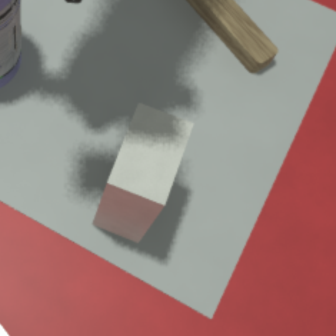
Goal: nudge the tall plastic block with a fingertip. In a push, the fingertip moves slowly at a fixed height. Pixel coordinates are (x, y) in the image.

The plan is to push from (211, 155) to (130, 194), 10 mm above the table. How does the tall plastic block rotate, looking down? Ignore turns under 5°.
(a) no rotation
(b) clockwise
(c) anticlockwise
c
